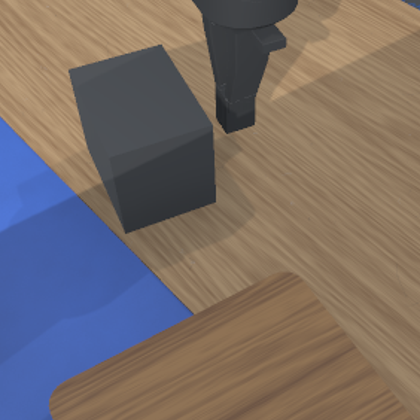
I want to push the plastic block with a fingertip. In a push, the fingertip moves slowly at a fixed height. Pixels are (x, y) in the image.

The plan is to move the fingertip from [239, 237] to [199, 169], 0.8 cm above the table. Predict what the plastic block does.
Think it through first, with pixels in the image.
In the image, it goes mostly up.
The center of mass is at [143, 137]. Projected to the push's height, it's at [147, 164].
The push's line passes right of the center of mass.
Pushing up, right of the center of mass, turns it counterclockwise.
Answer: It slides, and turns counterclockwise by about 30° (seen from above).
